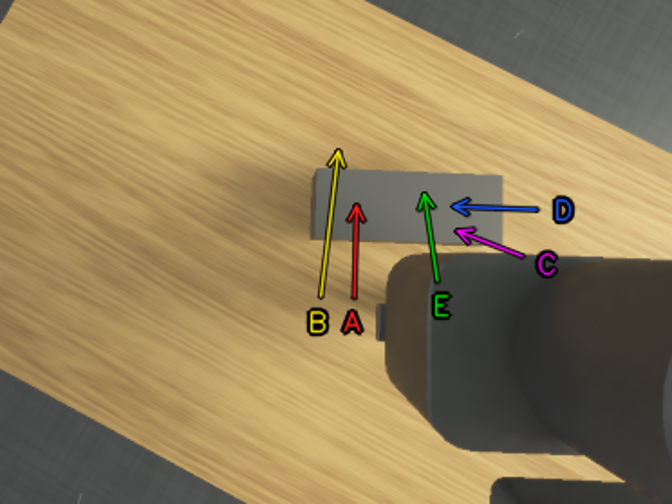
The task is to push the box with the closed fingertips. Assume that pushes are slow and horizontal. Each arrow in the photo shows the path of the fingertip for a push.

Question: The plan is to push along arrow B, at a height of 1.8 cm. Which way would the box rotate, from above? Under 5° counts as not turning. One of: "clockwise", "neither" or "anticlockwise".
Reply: clockwise
